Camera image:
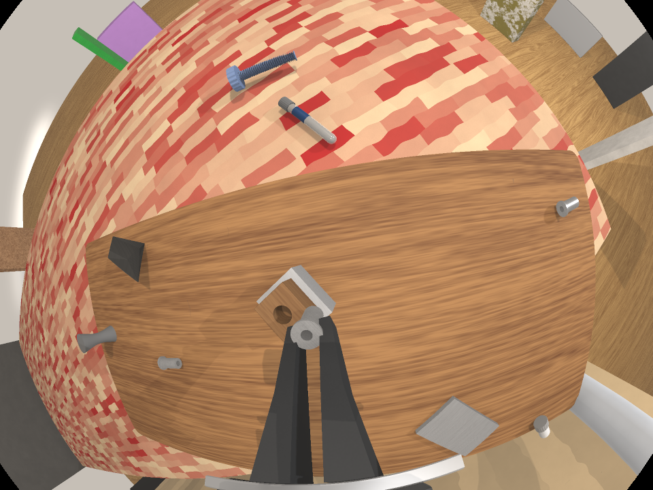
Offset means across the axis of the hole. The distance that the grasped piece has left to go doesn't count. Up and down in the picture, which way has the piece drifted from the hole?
Up
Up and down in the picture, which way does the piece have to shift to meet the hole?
Down
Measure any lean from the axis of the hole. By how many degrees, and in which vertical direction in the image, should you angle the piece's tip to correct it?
6° down
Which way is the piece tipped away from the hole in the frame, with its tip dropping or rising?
rising
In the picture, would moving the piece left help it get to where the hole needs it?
Yes
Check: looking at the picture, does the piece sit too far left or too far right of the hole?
Too far right
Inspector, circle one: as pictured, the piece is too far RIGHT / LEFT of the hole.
Right
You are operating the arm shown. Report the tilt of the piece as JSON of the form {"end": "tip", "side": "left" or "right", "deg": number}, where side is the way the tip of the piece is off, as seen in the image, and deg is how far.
{"end": "tip", "side": "left", "deg": 3}
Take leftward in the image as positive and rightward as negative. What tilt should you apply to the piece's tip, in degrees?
-3°
